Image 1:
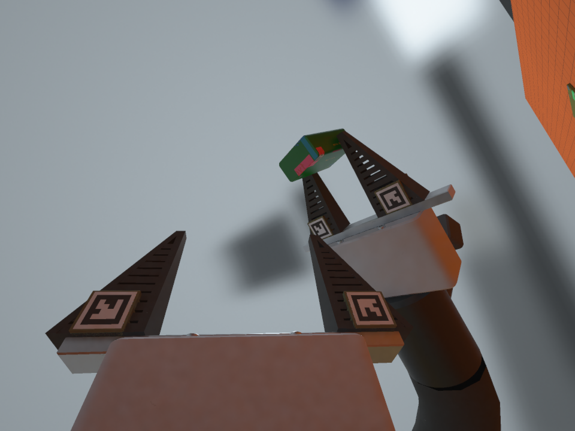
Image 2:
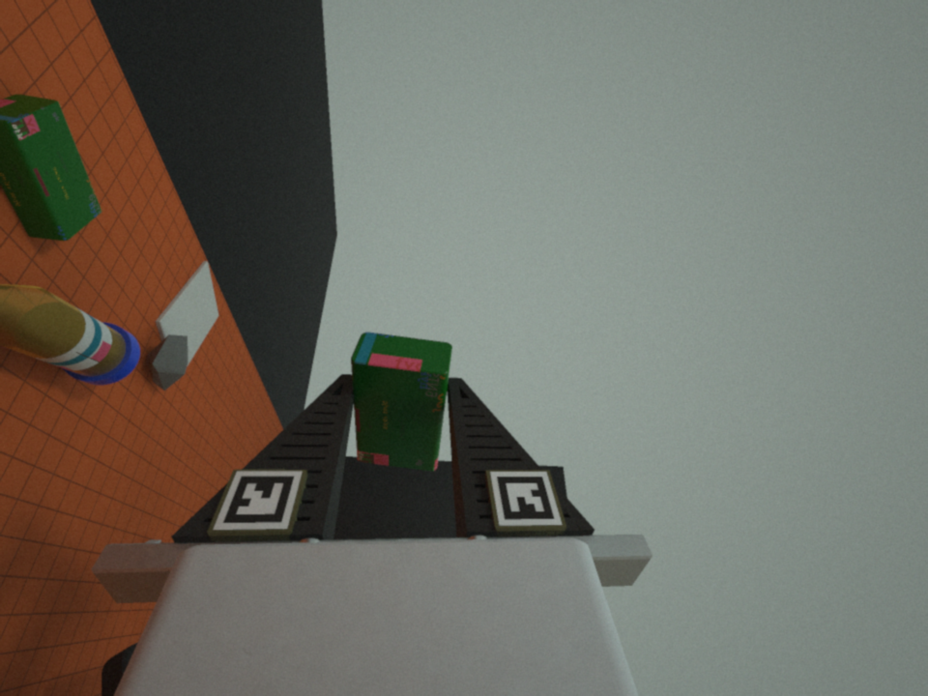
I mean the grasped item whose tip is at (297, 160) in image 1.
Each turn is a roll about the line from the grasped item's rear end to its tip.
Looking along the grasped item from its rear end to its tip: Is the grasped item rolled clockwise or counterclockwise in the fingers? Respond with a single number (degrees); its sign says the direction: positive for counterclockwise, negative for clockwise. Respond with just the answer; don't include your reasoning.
-9

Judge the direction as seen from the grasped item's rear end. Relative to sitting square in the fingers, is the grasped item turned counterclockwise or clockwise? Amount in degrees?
Clockwise, 9°

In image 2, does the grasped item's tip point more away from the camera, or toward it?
Away

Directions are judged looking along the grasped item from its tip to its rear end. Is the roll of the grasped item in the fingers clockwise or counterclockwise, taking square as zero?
Counterclockwise

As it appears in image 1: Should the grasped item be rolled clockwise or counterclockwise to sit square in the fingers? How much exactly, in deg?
Clockwise, 9°
